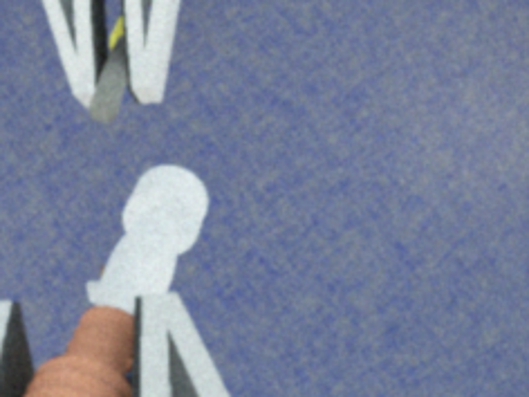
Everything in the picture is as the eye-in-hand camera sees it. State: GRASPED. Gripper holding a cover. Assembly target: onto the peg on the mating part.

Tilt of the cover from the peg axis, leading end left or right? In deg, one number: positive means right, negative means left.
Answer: 10
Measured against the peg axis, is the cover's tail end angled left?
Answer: yes
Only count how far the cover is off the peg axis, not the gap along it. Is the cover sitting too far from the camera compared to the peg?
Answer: Yes
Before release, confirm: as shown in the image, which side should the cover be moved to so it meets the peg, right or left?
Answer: Left
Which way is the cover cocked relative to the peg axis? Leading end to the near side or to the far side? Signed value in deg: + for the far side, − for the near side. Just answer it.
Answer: -10
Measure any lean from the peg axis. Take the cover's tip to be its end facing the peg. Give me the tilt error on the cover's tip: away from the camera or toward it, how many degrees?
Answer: Toward the camera, 10°
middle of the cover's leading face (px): [171, 196]
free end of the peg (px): [103, 109]
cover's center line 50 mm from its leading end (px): [89, 387]
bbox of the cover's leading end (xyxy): [136, 165, 207, 227]
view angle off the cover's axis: 34 degrees
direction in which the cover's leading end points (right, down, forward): [0.24, -0.52, 0.82]
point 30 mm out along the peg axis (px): [83, 169]
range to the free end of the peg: 14.8 cm
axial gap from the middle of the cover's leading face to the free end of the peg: 8 mm
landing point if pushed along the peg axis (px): [172, 179]
